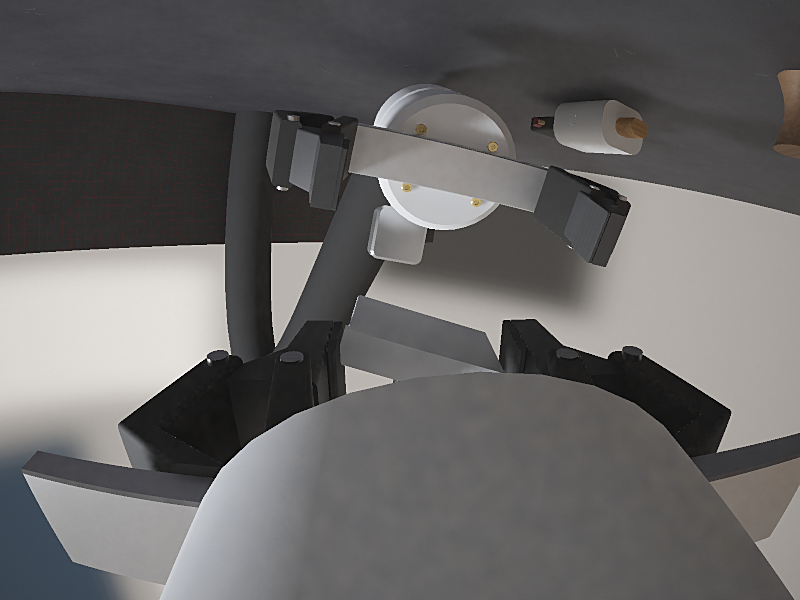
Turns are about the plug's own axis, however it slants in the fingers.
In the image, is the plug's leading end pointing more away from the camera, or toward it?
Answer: Away
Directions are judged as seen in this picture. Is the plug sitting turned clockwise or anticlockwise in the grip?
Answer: Clockwise
